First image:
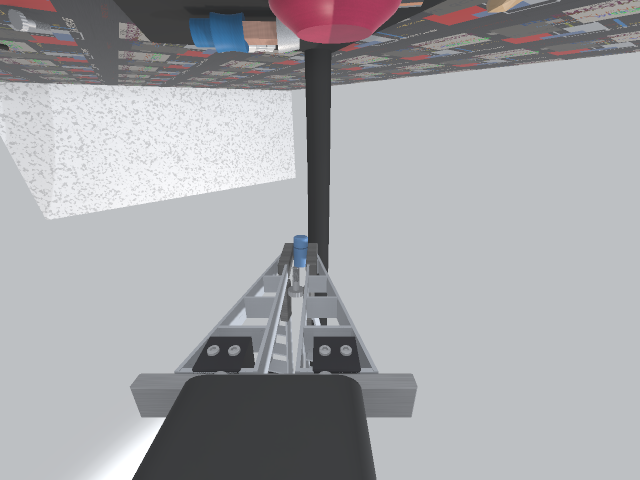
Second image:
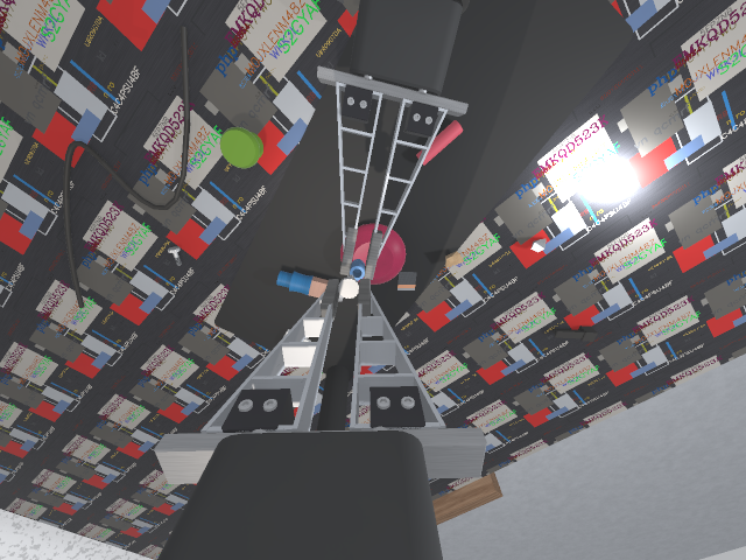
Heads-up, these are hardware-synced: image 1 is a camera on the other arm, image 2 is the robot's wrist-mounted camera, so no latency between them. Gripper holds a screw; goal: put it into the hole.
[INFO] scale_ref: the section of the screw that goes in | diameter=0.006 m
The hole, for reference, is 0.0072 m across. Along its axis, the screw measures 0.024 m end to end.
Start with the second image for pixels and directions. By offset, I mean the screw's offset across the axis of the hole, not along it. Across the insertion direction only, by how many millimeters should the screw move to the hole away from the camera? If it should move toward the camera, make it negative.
-3 mm
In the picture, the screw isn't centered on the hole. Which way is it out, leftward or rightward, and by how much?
Leftward, 4 mm
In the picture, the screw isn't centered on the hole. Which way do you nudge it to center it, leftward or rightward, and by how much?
Rightward, 4 mm
